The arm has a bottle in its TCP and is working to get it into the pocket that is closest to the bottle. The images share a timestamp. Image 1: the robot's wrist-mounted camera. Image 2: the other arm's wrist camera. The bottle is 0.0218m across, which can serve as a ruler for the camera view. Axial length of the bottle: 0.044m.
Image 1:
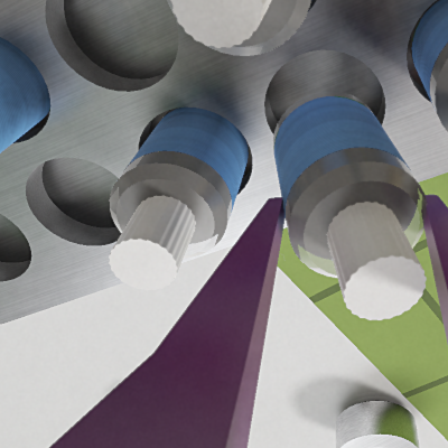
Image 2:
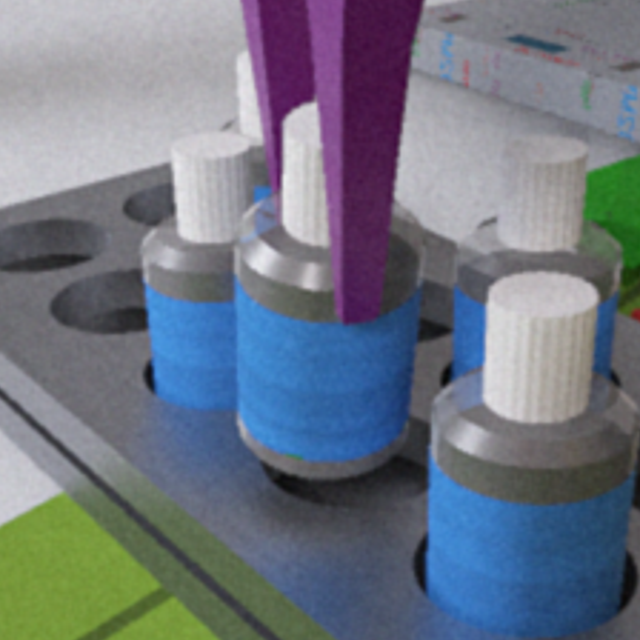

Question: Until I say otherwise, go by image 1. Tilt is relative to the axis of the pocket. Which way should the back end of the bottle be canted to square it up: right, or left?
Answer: It should be canted left.
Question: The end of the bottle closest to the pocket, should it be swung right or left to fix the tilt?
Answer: It should be swung right.
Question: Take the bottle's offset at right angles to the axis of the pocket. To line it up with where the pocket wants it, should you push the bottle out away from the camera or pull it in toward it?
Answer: Pull in
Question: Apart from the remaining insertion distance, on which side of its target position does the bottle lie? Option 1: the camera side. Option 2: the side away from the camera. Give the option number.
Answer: 2
